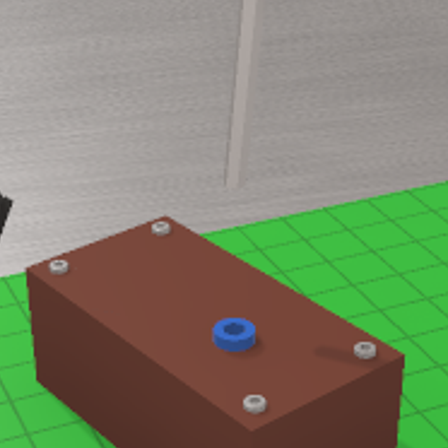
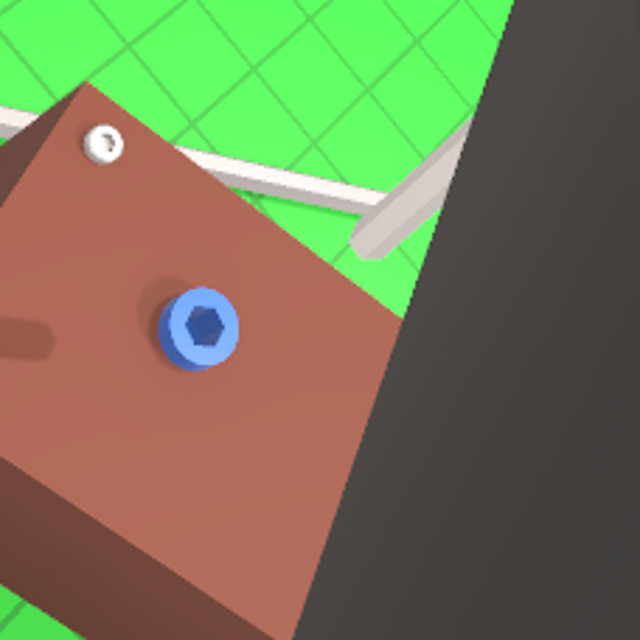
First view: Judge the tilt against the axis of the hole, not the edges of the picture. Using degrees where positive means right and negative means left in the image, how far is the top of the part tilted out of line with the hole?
5°
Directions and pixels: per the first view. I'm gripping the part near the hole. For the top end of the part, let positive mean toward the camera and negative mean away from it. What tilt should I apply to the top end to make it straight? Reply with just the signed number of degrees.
-8
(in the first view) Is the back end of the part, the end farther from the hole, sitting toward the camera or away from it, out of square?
Toward the camera
